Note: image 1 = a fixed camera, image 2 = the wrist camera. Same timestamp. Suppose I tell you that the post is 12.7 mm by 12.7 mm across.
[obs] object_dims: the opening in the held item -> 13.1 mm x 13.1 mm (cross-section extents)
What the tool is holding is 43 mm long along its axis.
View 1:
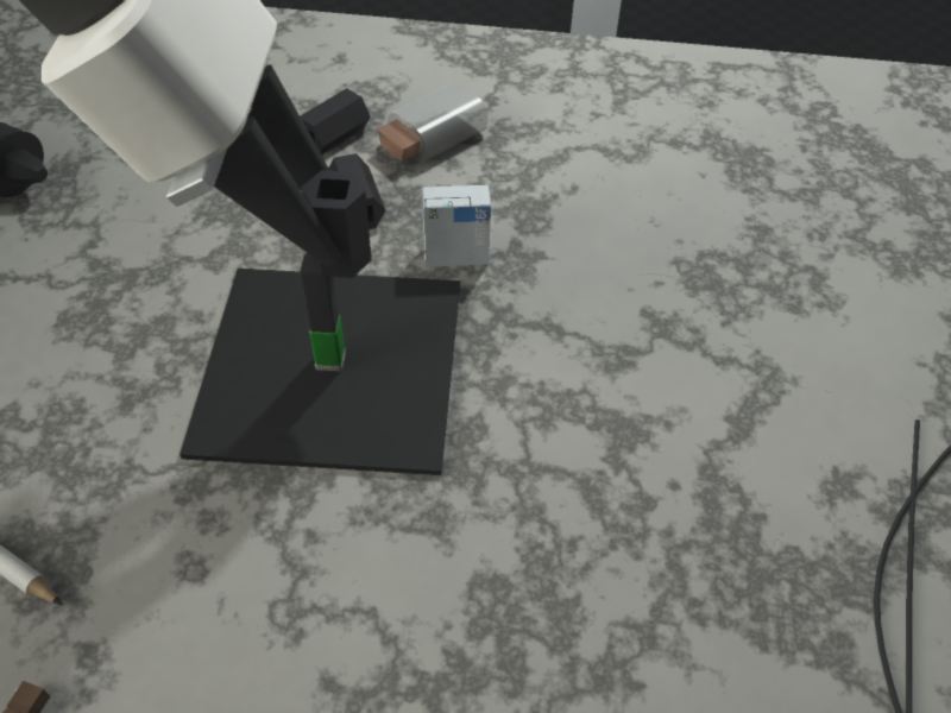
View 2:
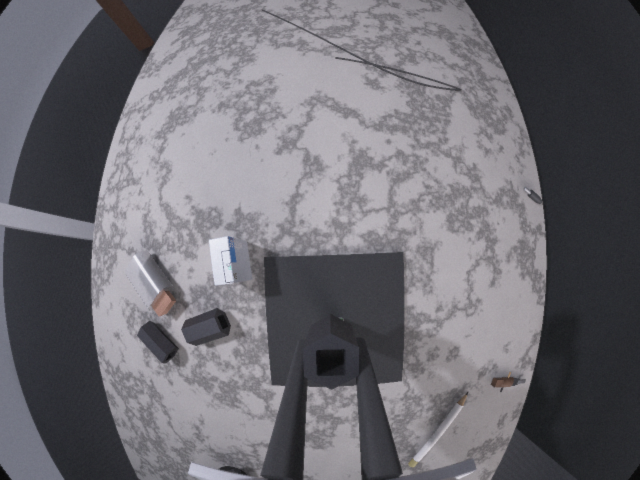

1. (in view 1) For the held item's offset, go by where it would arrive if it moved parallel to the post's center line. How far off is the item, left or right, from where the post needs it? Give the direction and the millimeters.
12 mm right
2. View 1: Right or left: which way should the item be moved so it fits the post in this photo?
left
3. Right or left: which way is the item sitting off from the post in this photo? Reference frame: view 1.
right
